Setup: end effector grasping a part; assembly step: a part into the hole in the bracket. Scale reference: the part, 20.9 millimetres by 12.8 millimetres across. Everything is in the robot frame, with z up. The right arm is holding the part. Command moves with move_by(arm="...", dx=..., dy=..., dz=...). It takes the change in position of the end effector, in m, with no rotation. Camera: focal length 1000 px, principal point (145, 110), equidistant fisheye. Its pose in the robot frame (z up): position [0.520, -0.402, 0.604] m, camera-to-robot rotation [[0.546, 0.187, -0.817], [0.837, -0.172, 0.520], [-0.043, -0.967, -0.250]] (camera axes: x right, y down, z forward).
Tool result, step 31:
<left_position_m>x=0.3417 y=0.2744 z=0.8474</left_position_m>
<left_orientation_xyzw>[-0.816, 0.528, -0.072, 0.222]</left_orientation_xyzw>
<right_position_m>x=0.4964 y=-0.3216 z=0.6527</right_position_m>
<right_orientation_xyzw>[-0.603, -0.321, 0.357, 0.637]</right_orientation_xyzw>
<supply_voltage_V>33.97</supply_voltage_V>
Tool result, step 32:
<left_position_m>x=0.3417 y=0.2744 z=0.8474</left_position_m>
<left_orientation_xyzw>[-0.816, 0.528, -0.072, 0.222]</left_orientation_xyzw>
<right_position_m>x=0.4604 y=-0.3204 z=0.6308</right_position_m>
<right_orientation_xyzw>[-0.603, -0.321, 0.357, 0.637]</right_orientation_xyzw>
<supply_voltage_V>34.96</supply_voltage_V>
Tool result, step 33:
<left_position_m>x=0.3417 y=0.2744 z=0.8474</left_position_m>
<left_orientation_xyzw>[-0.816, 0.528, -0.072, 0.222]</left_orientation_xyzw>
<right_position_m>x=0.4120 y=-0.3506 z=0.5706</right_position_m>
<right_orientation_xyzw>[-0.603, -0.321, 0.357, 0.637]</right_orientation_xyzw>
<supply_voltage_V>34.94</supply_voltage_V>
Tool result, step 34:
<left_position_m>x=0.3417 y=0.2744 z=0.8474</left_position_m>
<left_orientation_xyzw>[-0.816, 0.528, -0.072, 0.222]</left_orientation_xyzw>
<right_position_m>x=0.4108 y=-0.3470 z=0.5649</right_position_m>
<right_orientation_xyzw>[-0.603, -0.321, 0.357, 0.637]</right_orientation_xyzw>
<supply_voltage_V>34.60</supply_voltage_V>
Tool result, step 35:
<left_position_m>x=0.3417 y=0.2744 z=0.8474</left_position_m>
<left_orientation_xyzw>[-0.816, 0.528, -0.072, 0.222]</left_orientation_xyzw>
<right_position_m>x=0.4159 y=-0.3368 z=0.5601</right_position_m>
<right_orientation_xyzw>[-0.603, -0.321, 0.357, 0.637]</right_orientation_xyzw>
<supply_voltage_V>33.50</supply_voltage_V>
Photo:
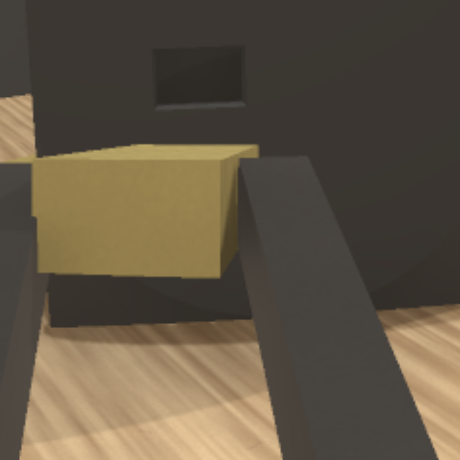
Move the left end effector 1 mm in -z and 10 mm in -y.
move_by(arm="left", dx=0.0000, dy=-0.0100, dz=-0.0010)
